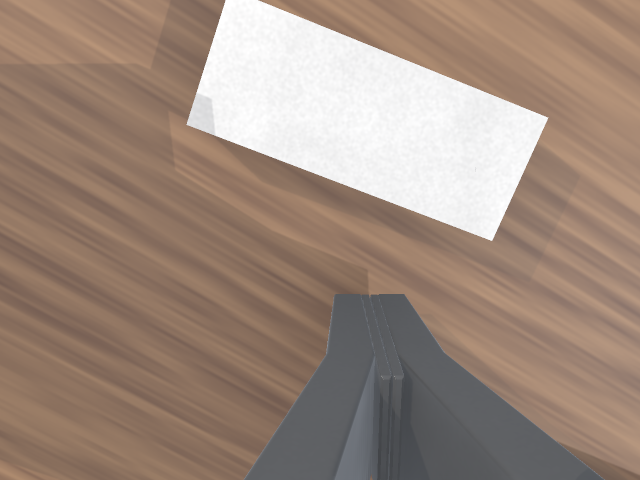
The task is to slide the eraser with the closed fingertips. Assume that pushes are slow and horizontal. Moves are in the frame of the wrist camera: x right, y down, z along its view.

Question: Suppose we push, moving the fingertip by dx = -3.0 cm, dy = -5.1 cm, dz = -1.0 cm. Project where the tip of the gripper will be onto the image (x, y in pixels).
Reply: (206, 76)

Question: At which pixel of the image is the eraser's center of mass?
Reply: (363, 122)

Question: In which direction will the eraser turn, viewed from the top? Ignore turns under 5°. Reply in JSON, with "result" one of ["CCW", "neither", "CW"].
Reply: {"result": "CW"}
